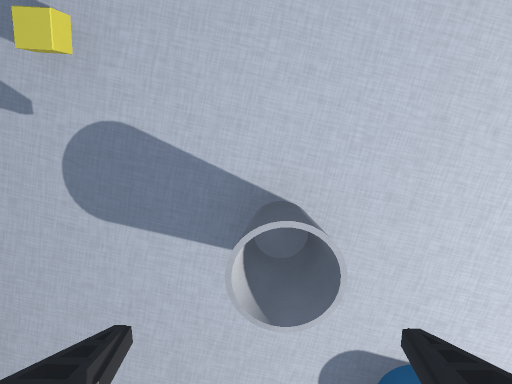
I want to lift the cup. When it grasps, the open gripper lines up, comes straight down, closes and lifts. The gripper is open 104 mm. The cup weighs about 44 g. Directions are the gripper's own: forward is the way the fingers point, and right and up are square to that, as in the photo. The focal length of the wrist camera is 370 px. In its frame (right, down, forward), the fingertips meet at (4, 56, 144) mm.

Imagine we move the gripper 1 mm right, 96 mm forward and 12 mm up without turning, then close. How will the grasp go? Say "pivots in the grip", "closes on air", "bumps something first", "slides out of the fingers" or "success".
success
